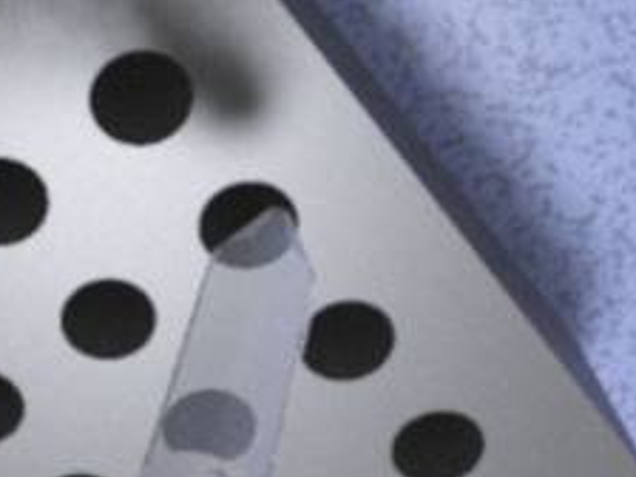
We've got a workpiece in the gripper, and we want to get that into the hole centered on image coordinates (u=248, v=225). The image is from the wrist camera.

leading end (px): (277, 219)
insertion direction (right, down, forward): [0.02, -0.49, 0.87]
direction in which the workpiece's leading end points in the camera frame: [0.30, -0.63, 0.72]
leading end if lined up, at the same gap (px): (262, 284)
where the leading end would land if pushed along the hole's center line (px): (262, 162)
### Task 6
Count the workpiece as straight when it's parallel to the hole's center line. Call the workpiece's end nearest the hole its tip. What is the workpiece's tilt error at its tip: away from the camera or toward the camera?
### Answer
The tip is off by 6° toward the camera.
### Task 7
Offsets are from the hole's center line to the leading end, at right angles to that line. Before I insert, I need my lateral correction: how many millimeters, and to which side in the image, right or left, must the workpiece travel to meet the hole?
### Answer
4 mm, left
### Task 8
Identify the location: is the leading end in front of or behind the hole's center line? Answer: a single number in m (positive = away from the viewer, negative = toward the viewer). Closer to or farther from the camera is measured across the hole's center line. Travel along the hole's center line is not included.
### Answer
-0.008
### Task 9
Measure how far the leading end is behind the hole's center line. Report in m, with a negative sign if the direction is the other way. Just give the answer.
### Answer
-0.008
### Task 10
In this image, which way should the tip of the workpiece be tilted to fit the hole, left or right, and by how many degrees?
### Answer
Left, 19 degrees
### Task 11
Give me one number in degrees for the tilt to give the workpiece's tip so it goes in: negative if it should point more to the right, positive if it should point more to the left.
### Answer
+19°
